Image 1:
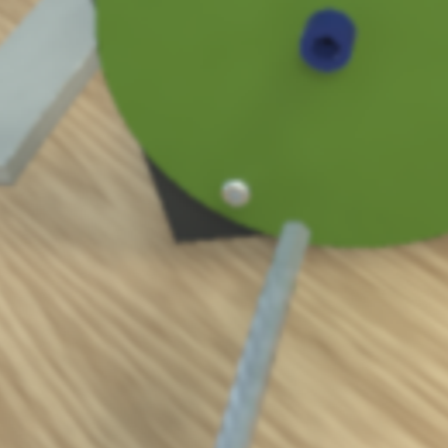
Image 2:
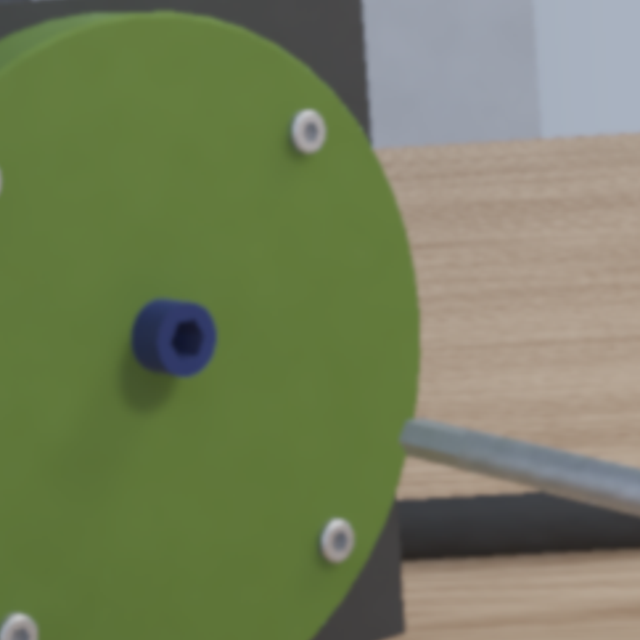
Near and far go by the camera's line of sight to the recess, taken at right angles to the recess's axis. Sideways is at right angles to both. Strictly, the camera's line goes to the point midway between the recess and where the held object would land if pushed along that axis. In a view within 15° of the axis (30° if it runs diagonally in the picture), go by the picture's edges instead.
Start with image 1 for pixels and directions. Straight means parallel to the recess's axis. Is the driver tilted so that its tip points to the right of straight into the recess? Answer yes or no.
yes

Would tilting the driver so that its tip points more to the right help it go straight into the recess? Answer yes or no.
no

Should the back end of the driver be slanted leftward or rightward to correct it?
It should be slanted rightward.

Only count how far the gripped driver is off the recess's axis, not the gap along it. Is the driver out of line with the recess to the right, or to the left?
right

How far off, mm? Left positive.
-3.1 mm

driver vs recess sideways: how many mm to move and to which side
3.1 mm, left

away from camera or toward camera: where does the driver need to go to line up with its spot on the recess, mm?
toward camera, 6.6 mm

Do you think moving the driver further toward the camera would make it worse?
No

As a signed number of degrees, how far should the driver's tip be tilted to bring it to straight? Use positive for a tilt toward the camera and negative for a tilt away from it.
-3°
